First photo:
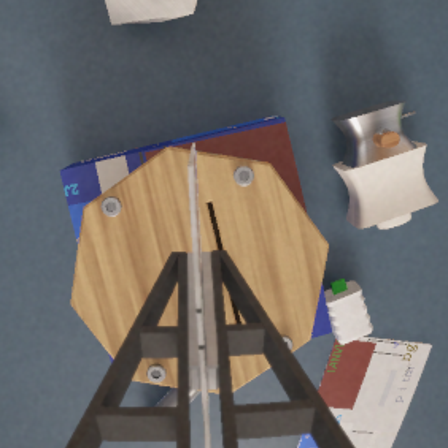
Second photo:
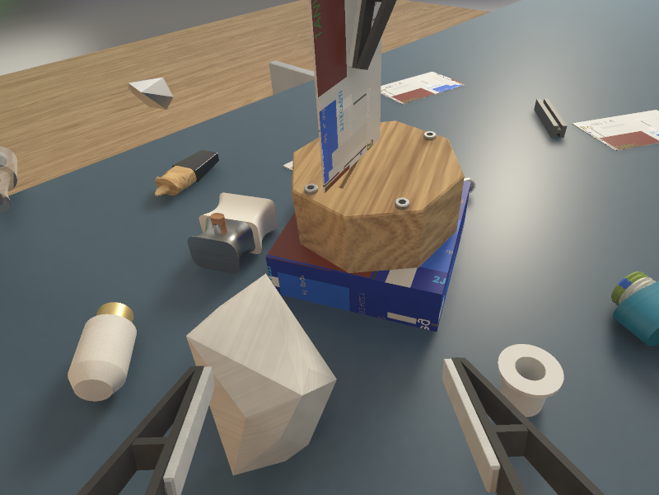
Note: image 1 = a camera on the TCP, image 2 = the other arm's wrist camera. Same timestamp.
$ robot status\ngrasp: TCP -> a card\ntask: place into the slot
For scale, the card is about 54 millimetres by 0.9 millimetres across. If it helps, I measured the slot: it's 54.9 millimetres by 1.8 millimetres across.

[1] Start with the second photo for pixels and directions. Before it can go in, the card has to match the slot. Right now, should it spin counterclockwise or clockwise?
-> counterclockwise
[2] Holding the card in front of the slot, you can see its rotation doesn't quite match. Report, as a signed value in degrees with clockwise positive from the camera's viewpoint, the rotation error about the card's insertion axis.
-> +10 degrees
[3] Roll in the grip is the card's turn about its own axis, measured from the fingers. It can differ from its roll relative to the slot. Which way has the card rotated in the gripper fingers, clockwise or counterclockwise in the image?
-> Counterclockwise
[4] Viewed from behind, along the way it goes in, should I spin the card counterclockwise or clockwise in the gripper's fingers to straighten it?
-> clockwise
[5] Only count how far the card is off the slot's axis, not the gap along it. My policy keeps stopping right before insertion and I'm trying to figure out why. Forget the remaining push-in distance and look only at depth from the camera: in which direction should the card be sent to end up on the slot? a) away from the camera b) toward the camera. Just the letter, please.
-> a
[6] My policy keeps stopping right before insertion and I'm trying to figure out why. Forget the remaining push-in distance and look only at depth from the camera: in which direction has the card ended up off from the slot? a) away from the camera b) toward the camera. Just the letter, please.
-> b
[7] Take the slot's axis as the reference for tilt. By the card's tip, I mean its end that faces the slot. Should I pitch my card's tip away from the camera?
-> Yes.
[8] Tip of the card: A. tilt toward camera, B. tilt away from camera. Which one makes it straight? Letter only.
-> B
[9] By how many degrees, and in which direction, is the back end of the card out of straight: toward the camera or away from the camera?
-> 2°, away from the camera
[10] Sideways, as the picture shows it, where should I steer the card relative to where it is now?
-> Further right
